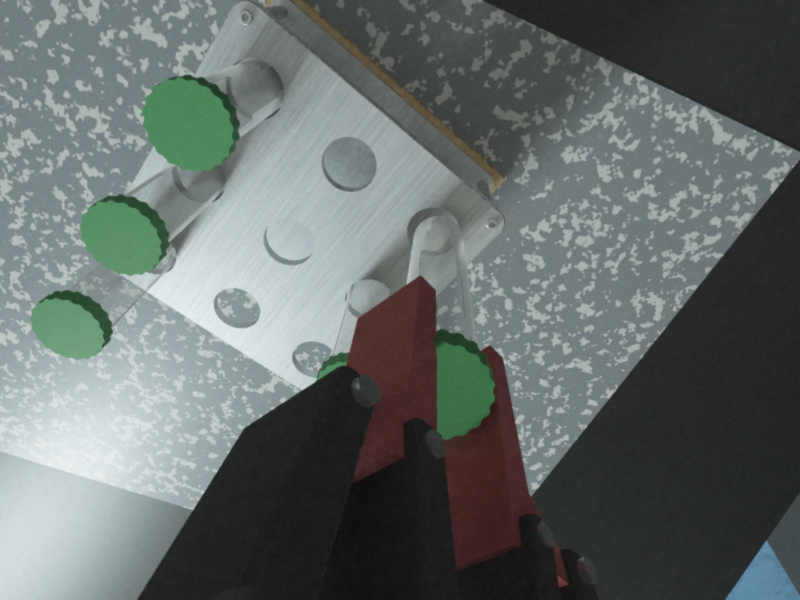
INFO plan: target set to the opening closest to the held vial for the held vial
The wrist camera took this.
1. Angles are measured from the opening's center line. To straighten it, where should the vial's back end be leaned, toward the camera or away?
It should be leaned away from the camera.

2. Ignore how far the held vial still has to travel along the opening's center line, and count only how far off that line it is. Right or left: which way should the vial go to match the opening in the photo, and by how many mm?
Left, 2 mm

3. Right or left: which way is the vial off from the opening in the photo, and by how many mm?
Right, 2 mm

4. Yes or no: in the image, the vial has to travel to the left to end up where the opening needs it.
Yes
